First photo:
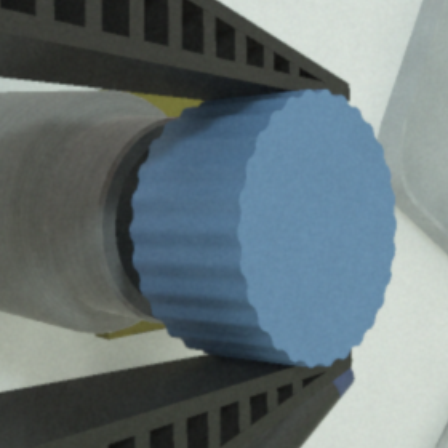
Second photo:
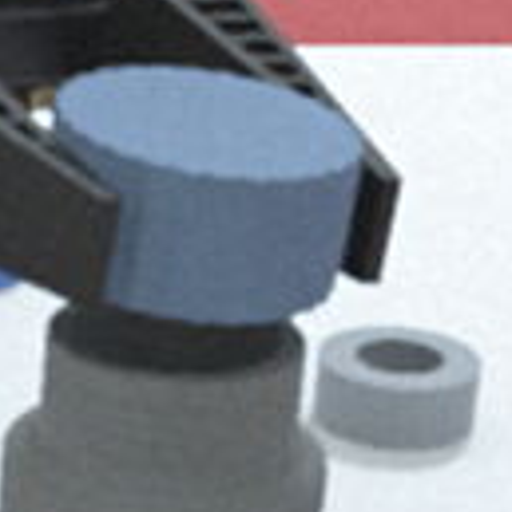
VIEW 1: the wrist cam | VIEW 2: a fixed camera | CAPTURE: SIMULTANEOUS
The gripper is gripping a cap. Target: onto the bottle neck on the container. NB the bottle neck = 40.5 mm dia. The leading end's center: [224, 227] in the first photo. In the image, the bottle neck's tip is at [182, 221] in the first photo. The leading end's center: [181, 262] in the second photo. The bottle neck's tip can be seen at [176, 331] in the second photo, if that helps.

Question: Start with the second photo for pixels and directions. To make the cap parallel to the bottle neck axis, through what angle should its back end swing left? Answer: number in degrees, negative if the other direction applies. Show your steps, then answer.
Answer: Leading end at [181, 262]
20 mm back along its center line: [205, 141]
If it were straight, that would be at [193, 140]
The difference has a component of 11.8 px right
At about 6.69 px/mm, that's 11.8 / 6.69 = 1.8 mm
Its back end leans asin(1.8 / 20) = 5° that way, so its leading end points left
Final answer: 5
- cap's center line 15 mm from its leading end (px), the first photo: [288, 227]
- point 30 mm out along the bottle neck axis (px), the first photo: [303, 236]
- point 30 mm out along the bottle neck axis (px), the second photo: [193, 150]
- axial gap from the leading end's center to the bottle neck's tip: 11.5 mm
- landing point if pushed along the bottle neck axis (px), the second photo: [175, 331]
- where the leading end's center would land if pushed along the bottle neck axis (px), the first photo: [181, 221]
